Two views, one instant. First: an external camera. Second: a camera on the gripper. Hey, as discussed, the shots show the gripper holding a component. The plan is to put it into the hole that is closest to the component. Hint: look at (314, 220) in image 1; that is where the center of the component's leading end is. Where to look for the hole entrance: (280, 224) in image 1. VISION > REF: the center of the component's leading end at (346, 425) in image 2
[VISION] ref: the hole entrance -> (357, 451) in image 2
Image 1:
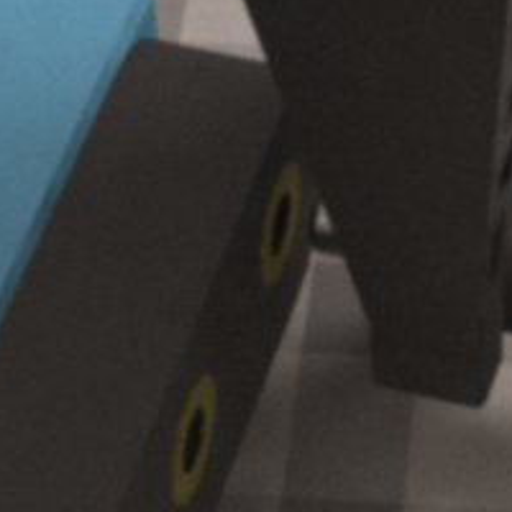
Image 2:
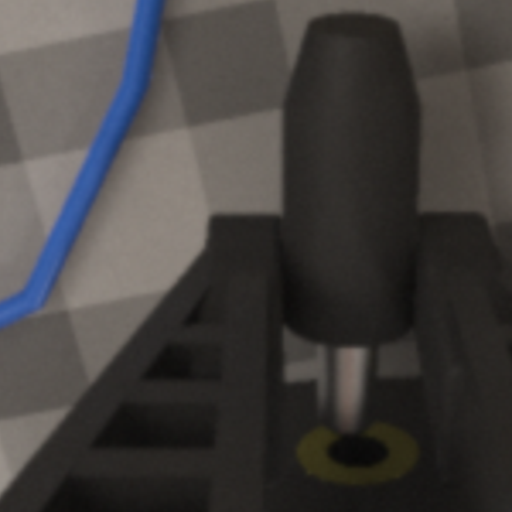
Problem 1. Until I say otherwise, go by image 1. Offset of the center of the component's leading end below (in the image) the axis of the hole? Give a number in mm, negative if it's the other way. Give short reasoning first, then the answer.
Leading end at (314, 220), hole at (280, 224)
Gap along the axis ≈ 2.9 mm
Pushed straight in, it lands at (283, 214)
Its miss has a component of 10.2 px toward the top of the picture
Scale that way ≈ 11.32 px/mm
Offset = 10.2 / 11.32 = 0.9 mm
Final answer: -0.9

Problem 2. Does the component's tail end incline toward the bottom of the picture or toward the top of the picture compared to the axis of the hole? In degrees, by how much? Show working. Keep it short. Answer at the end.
Leading end at (314, 220)
10 mm back along its center line: (423, 245)
If it were straight, that would be at (423, 243)
The difference has a component of 2.0 px toward the bottom of the picture
At about 11.38 px/mm, that's 2.0 / 11.38 = 0.2 mm
Its tail end leans asin(0.2 / 10) = 1° that way, so its leading end points toward the top of the picture
Final answer: 1° down
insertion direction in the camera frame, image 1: [-0.97, -0.21, 0.13]
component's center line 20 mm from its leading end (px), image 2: (350, 224)
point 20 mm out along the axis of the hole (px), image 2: (356, 253)
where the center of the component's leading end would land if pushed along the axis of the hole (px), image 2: (346, 452)
